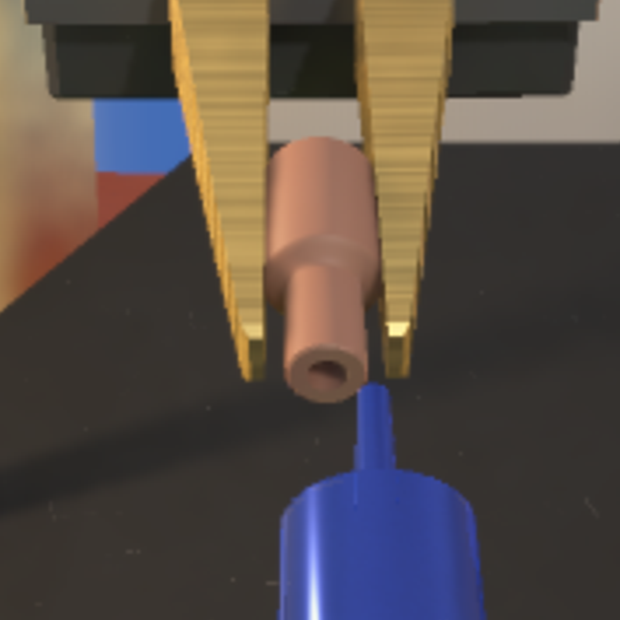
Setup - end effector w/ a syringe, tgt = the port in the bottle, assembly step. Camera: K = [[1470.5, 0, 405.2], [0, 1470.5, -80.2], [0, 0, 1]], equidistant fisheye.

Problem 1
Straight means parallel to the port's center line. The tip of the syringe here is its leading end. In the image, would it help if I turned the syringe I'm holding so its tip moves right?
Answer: No

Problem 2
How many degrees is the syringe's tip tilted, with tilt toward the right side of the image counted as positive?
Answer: 1.8°

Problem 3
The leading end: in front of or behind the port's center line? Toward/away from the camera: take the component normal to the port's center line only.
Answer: in front

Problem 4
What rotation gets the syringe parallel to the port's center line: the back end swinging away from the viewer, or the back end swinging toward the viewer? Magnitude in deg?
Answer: 2.6° toward

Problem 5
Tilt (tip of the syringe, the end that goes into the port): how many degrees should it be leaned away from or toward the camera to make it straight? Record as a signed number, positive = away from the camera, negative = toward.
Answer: 2.6°
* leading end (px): (373, 394)
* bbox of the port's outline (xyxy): [306, 360, 348, 390]
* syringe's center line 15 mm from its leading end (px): (377, 506)
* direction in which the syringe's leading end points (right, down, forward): [-0.04, -0.48, 0.88]
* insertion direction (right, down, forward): [-0.07, -0.44, 0.90]
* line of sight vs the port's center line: 43.8°
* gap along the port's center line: 26.9 mm
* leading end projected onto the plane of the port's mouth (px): (360, 236)
